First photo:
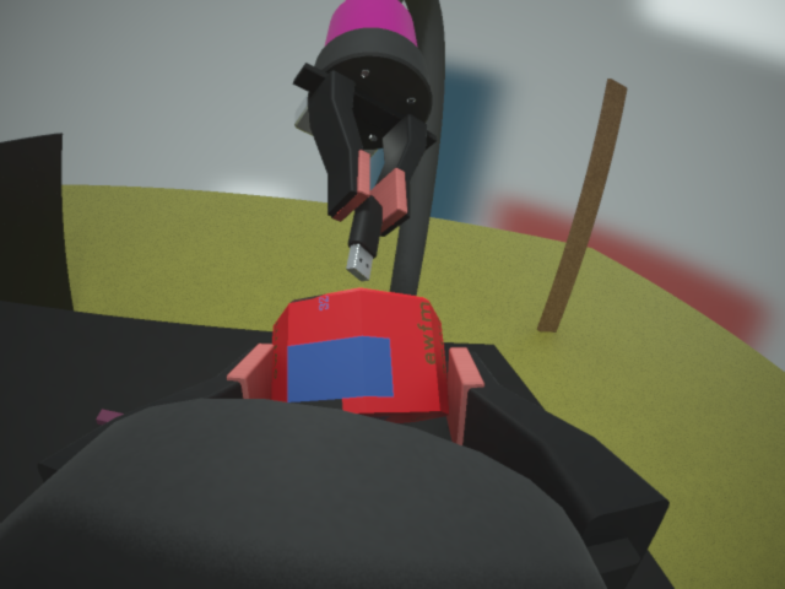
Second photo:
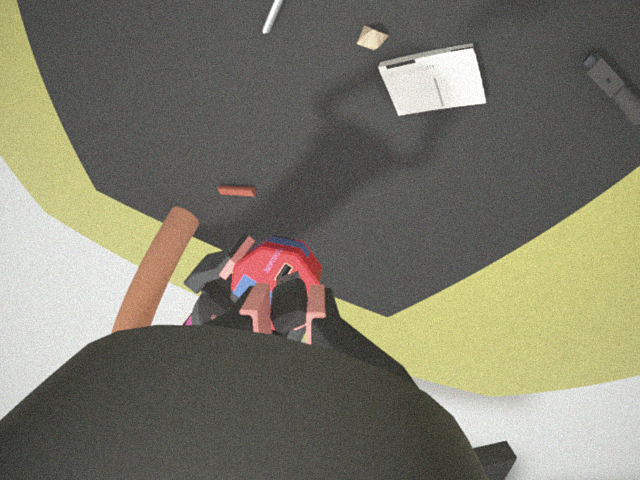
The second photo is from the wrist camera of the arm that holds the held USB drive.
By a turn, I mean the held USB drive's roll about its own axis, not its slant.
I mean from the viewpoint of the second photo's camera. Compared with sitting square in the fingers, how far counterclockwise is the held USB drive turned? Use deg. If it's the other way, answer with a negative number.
23
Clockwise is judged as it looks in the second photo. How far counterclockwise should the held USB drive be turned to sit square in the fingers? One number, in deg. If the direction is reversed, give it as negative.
-23
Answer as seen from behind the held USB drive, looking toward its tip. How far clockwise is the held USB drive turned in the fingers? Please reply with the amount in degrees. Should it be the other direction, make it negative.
-23
